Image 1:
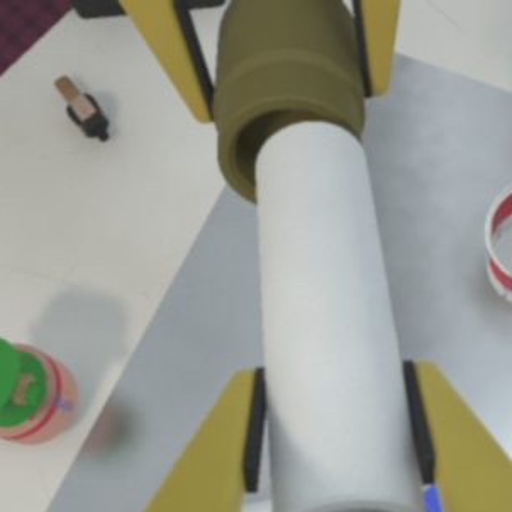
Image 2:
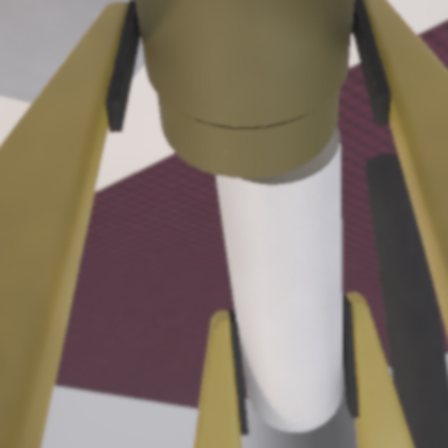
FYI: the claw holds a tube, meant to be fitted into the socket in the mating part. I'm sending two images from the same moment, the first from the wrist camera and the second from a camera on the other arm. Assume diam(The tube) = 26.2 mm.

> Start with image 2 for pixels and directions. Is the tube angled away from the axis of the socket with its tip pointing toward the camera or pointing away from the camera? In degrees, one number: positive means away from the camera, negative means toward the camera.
+2
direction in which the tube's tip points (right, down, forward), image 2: [-0.08, -0.82, -0.57]
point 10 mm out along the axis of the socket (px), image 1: (290, 190)
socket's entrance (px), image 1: (290, 160)
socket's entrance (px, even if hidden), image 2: (248, 113)
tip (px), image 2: (275, 138)
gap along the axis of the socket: 5.7 mm
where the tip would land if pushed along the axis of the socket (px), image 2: (275, 117)
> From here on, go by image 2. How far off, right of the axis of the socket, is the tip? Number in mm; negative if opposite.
+5.4
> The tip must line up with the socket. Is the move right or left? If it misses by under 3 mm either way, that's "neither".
left
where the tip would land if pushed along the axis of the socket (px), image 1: (310, 152)
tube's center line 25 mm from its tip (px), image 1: (319, 246)
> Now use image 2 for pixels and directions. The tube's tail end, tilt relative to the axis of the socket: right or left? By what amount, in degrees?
3 degrees right
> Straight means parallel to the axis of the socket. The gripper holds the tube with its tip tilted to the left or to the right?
The tip is tilted to the left.
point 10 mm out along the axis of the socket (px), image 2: (249, 148)
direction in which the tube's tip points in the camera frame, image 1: [-0.09, -0.84, 0.53]
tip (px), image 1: (311, 169)
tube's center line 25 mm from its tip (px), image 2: (281, 221)
